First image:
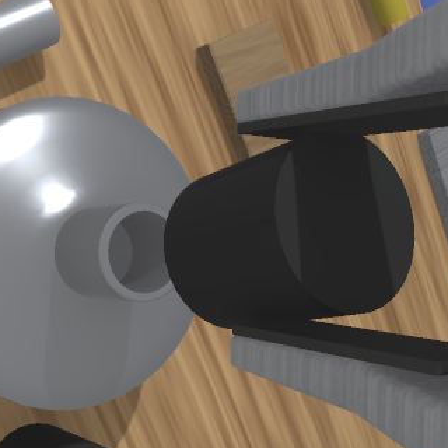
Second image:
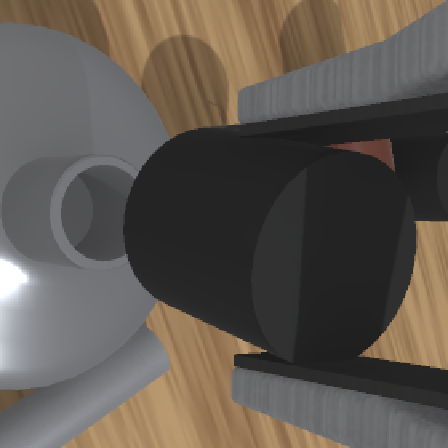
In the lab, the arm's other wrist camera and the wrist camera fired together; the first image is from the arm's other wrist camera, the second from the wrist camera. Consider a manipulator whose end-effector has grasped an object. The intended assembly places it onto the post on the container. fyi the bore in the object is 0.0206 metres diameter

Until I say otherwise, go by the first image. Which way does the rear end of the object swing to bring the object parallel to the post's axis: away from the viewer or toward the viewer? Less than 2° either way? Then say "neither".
neither
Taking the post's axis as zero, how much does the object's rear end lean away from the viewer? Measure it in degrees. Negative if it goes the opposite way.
-1
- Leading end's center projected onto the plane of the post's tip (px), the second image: (105, 214)
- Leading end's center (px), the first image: (230, 250)
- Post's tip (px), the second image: (105, 213)
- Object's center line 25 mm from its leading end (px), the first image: (338, 222)
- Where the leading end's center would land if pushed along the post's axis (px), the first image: (144, 251)
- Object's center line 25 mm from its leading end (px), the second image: (326, 258)
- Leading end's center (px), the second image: (202, 219)
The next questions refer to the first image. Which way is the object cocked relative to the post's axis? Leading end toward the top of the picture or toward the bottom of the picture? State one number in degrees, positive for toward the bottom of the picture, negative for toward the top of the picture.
8
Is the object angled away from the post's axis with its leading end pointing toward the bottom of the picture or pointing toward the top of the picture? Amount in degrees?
Down, 8°
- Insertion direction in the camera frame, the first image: [-0.60, 0.02, 0.80]
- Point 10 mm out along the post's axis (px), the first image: (173, 251)
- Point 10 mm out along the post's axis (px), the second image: (137, 214)
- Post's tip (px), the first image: (145, 252)
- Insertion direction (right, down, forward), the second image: [-0.60, -0.06, 0.80]
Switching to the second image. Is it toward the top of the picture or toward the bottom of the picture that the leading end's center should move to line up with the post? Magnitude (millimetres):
Up, 0.1 mm
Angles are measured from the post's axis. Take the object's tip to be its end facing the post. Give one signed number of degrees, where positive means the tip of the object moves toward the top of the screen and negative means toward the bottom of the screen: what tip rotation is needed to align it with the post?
-8
